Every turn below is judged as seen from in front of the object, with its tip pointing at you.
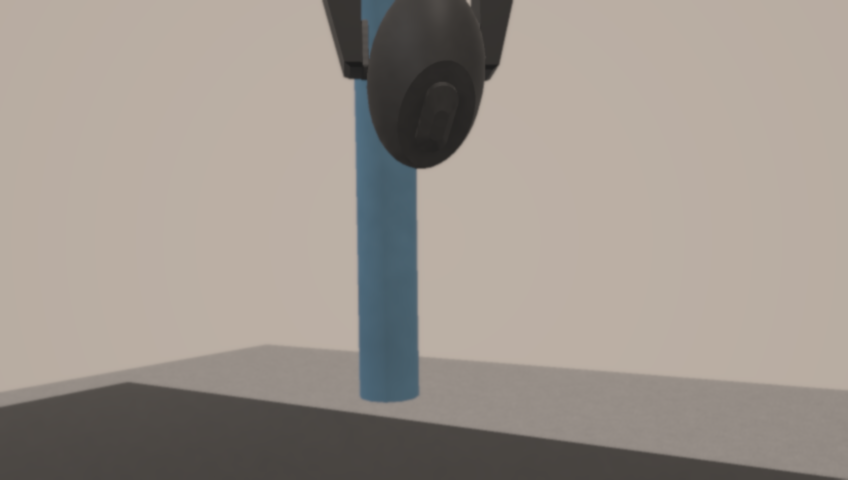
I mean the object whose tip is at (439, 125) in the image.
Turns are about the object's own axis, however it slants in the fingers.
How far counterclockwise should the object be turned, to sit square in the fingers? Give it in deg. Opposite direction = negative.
10
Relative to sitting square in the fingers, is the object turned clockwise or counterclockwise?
clockwise
